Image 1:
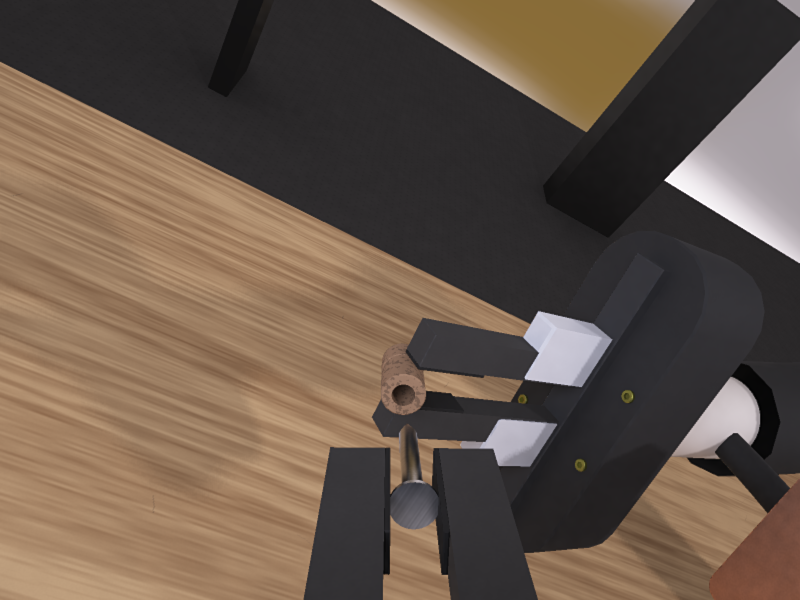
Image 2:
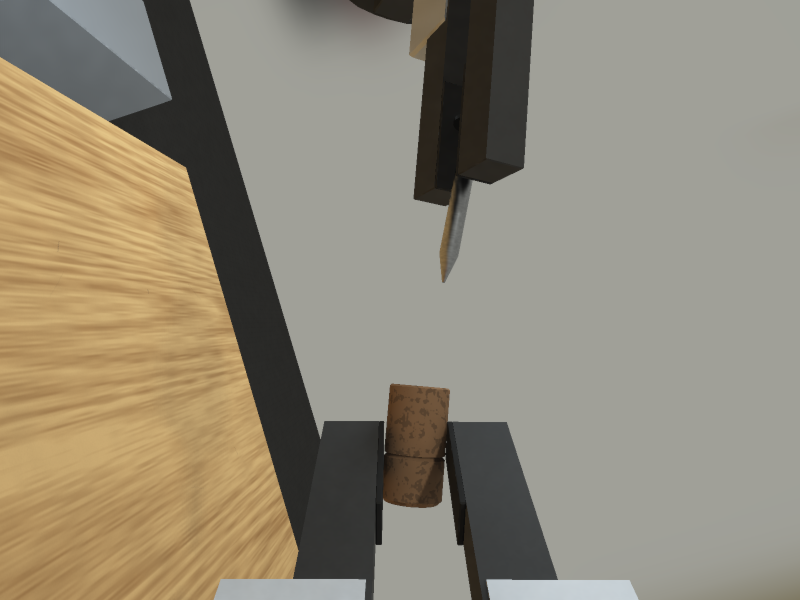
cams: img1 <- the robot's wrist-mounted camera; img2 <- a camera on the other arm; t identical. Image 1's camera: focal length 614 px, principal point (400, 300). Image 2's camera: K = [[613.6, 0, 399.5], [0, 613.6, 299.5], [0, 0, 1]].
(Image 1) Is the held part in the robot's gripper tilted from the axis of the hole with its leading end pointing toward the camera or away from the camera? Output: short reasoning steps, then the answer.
Leading end at (406, 424)
30 mm back along its center line: (411, 477)
If it were straight, that would be at (410, 492)
The difference has a component of 14.0 px toward the camera
At about 3.88 px/mm, that's 14.0 / 3.88 = 3.6 mm
Its tail end leans asin(3.6 / 30) = 7° that way, so its leading end points away from the camera
So: Away

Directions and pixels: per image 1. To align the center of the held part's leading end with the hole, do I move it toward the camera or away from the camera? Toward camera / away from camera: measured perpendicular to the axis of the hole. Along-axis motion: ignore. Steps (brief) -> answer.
Image 1: leading end at (406, 424), hole at (403, 395)
Image 2: leading end at (443, 282), hole at (420, 386)
Let g be the gap along the axis, d the offset away from image 1's camera, and s the offset to the right in image 1
s ≈ 0.6 mm
In image 1 it looks 7.9 mm out along the axis: 0.45 g + 0.89 d = 7.9
In image 2 it looks 25.0 mm out along the axis: 1.0 g = 25.0
Solving: g = 25.0 mm, d = -3.8 mm
So: Away
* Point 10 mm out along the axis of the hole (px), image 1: (404, 410)
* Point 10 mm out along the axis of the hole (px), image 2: (423, 343)
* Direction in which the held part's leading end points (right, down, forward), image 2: [-0.20, 0.96, -0.18]
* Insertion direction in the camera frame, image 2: [-0.09, 0.99, -0.14]
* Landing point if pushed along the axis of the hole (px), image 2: (435, 387)
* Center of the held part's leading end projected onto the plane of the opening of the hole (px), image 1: (404, 384)

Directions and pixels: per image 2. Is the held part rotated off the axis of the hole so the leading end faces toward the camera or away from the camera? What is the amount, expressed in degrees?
Toward, 3 deg
